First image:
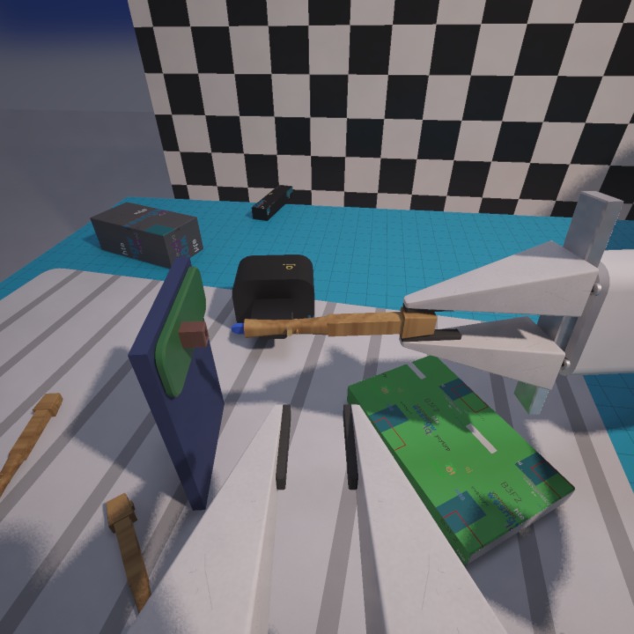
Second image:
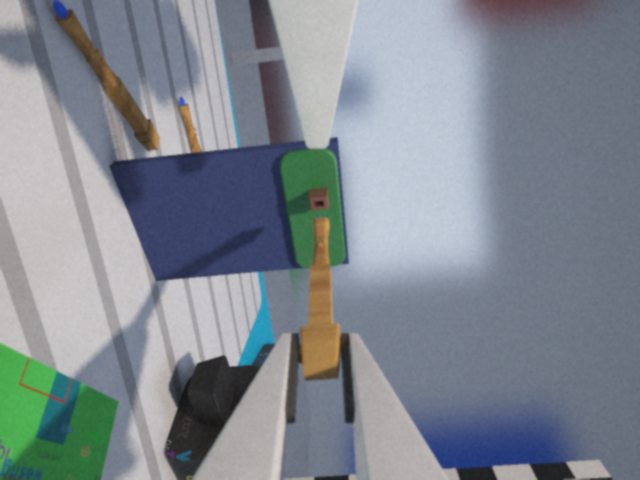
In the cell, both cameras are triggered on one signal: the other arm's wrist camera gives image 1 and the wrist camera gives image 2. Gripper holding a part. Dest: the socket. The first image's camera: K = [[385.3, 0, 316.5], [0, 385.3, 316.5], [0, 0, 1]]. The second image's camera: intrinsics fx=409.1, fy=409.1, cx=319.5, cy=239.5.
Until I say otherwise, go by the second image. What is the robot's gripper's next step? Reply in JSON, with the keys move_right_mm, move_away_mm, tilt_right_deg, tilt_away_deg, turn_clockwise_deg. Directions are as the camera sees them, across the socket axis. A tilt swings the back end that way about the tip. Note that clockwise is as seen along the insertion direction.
{"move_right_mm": -0.9, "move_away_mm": -1.6, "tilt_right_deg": 0, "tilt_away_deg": 0, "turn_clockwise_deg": 0}
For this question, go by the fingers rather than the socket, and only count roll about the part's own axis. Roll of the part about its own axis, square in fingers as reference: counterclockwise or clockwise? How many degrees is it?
Hard to tell from this view: somewhere between 1° clockwise and 29° counterclockwise. A closer look or another angle would help.
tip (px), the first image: (231, 329)
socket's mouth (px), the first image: (206, 334)
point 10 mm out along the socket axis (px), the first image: (232, 333)
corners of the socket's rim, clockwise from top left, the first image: (205, 327), (207, 336), (206, 340), (204, 332)
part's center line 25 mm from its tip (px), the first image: (295, 326)
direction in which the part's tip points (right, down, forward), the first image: [-1.00, 0.04, -0.04]
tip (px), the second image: (320, 217)
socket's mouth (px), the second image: (318, 203)
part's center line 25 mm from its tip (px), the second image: (320, 251)
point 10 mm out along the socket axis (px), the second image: (318, 215)
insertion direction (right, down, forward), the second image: [0.00, -0.53, 0.85]
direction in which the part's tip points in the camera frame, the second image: [0.00, -0.53, 0.85]
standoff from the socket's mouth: 10 mm
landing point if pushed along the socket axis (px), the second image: (320, 207)
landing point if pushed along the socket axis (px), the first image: (206, 329)
